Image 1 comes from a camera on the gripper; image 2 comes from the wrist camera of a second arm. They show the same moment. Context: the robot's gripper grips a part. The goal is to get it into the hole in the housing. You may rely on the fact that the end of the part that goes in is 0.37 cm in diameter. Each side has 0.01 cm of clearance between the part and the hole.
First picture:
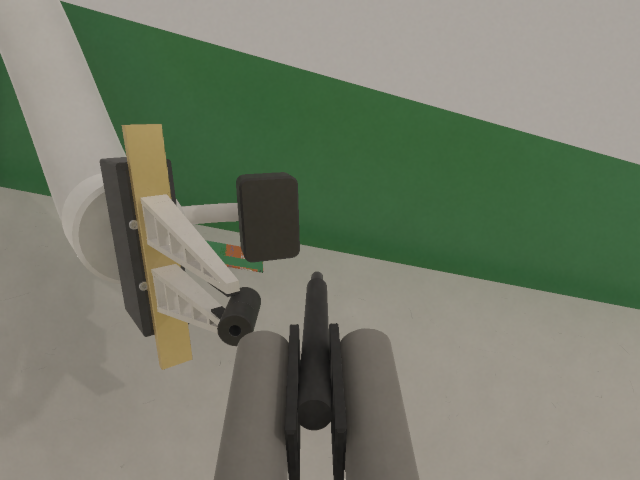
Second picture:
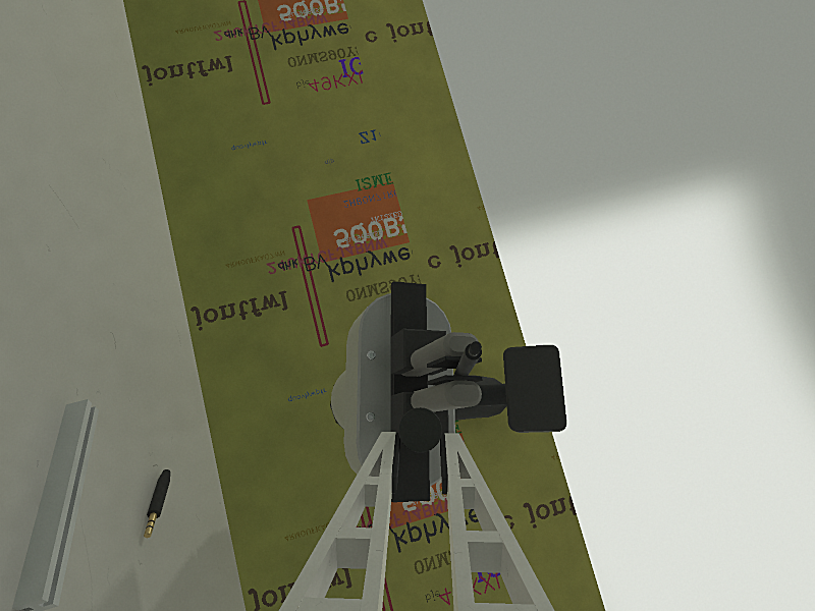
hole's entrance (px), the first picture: (235, 330)
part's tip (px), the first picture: (317, 276)
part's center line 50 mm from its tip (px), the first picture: (315, 365)
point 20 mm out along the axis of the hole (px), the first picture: (222, 364)
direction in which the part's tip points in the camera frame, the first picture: [0.00, -0.27, 0.96]
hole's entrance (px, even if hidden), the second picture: (420, 430)
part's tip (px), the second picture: (476, 346)
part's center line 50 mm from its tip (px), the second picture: (463, 369)
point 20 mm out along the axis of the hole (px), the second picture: (420, 431)
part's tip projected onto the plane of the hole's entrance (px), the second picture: (476, 345)
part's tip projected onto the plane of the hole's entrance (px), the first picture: (317, 274)
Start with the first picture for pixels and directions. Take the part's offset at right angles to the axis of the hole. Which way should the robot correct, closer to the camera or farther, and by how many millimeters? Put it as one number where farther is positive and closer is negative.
+24.4 mm
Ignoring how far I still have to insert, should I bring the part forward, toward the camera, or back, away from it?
I should bring it back.
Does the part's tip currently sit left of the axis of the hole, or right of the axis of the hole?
right
